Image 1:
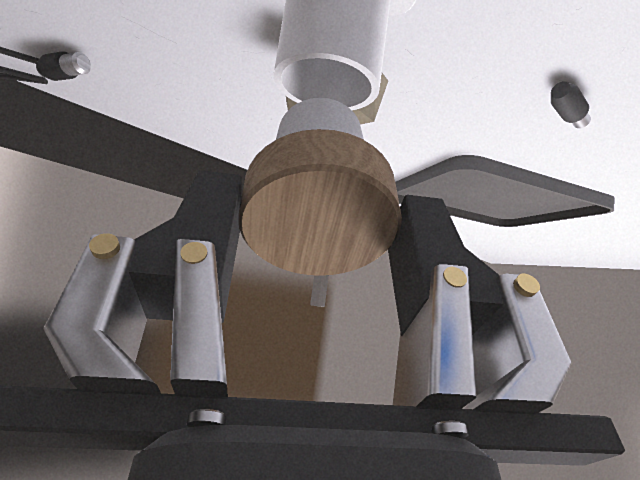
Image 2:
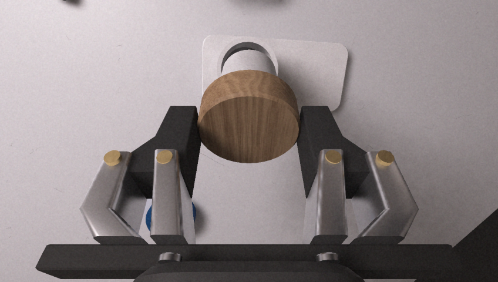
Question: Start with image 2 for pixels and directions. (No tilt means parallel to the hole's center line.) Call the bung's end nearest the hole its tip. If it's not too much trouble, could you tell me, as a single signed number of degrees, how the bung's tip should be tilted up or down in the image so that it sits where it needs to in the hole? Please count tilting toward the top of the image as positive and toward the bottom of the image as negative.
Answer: -33°
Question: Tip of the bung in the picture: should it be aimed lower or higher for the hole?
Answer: lower
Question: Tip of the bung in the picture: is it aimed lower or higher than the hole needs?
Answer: higher
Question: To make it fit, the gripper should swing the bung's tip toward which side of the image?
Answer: Left
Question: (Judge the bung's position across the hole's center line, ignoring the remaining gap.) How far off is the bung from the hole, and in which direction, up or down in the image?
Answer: 1.6 mm down
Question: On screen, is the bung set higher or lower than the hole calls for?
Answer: lower
